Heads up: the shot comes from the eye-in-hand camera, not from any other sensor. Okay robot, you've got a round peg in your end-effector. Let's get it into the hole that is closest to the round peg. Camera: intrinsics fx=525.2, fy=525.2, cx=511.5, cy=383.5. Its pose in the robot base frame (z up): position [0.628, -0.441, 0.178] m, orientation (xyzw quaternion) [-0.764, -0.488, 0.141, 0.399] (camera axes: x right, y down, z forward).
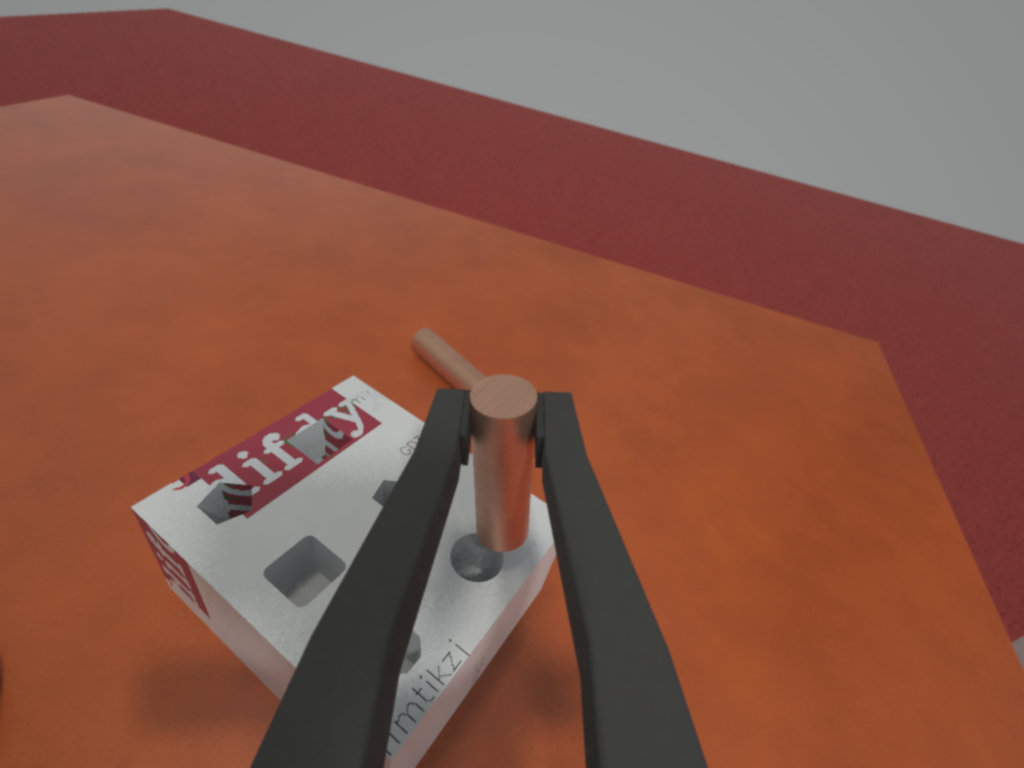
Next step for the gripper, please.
Tilt the round peg's upper end 9 degrees to the right, pivoting on its tip. Move the round peg 4.9 mm to the left and 4.6 mm nearer to the camera. Then push it straight in.
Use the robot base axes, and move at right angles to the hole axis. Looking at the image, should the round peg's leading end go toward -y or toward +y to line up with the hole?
-y
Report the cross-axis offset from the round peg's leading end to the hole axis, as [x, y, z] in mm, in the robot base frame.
[0.3, -6.7, 0.0]
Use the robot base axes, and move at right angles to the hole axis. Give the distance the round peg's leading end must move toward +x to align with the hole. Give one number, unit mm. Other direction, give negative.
0.3
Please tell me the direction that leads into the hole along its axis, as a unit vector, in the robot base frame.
[0.00, 0.00, -1.00]
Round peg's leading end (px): (502, 528)
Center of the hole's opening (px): (477, 556)
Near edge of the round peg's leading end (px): (496, 551)
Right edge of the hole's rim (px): (503, 564)
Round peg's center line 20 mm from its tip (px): (502, 482)
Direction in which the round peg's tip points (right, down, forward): [-0.02, 0.76, 0.64]
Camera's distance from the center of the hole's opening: 15.7 cm
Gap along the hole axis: 9.6 mm
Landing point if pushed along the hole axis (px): (497, 547)
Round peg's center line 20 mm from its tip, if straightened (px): (515, 484)
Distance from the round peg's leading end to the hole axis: 6.7 mm
